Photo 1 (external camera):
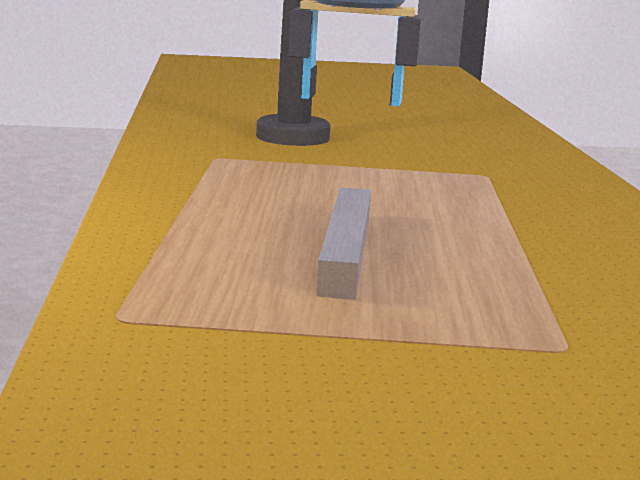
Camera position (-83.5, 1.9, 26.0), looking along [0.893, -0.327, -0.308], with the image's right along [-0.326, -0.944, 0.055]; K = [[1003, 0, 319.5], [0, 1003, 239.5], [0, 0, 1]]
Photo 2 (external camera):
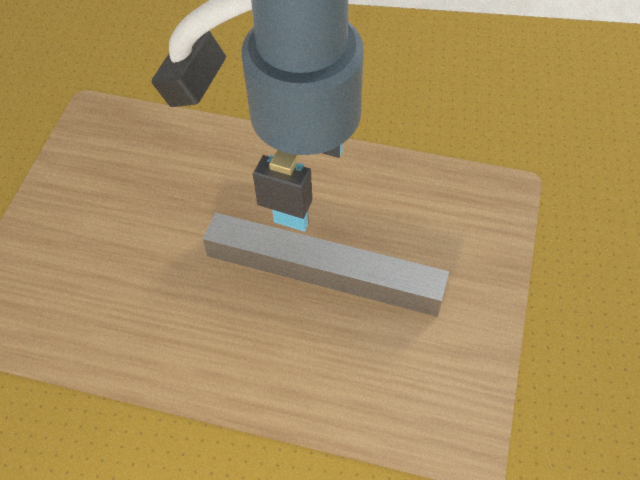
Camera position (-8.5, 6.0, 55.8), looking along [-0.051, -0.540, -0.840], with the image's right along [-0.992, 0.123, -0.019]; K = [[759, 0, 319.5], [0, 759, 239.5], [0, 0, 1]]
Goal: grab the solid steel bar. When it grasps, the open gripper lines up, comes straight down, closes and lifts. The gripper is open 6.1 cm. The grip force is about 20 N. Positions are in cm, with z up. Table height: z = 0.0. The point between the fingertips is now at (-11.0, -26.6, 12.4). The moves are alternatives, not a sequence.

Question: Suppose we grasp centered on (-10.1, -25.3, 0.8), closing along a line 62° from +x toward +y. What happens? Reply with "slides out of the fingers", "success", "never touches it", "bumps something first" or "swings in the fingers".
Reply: bumps something first

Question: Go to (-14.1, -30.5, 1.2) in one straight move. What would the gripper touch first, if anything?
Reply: The solid steel bar

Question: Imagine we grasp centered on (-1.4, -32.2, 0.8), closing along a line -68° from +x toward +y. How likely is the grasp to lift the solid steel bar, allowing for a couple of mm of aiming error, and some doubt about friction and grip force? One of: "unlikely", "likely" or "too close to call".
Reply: unlikely
